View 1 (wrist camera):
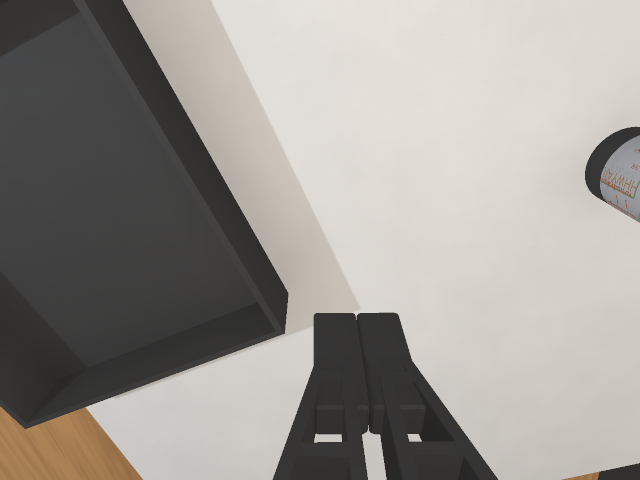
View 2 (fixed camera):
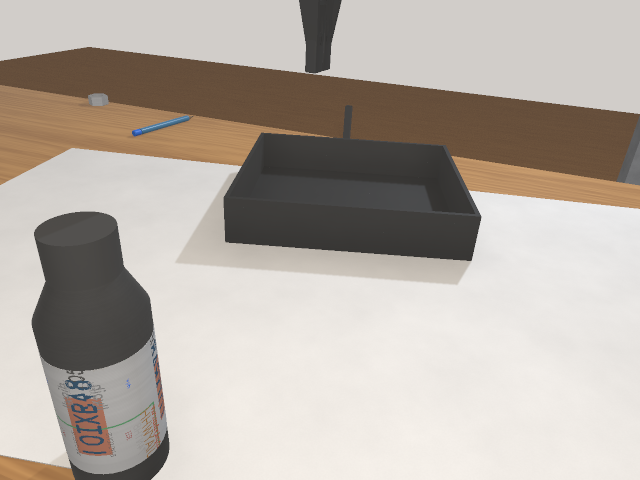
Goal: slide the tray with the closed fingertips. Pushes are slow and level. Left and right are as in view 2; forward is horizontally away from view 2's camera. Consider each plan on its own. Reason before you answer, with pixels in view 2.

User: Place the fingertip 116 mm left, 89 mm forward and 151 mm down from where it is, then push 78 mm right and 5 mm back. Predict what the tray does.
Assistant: Center of mass: [349, 195]
Path: [179, 221] to [266, 228]
Looking along the push, its line passes 75 mm right of the center of mass.
Pushing on the right turns it counterclockwise.
Answer: It slides, and turns counterclockwise by about 10° (seen from above).

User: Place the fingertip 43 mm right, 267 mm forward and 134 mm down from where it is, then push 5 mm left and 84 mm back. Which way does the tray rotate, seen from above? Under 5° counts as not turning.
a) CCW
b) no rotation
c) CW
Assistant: Center of mass: [349, 195]
Path: [349, 148] to [348, 173]
Looking along the push, its line passes 3 mm right of the center of mass.
That leaves almost no lever to turn it.
Answer: b

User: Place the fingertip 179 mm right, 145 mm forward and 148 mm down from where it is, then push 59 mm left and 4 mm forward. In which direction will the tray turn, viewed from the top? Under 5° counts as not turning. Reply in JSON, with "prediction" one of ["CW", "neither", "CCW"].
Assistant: Center of mass: [349, 195]
Path: [489, 207] to [429, 203]
The line of the push goes through the center of mass.
That leaves almost no lever to turn it.
Answer: {"prediction": "neither"}
